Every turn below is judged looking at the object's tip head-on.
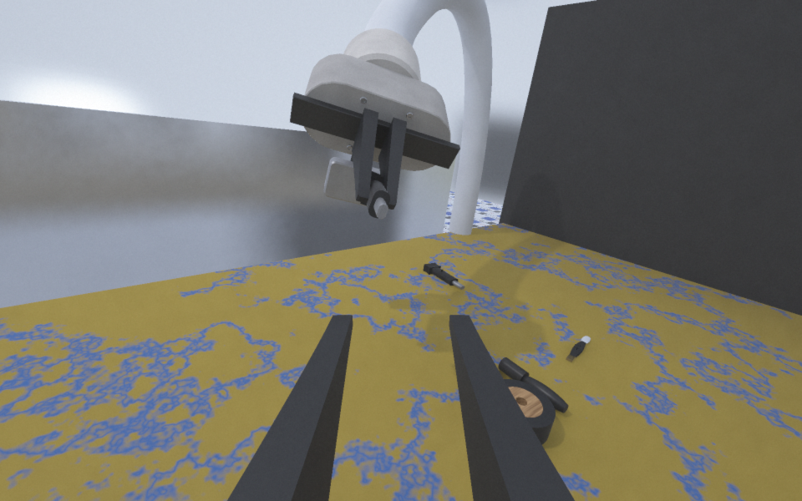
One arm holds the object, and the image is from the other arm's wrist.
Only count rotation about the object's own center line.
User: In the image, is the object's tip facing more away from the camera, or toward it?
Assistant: Toward
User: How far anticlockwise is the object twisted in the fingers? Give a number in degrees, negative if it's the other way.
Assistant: -6
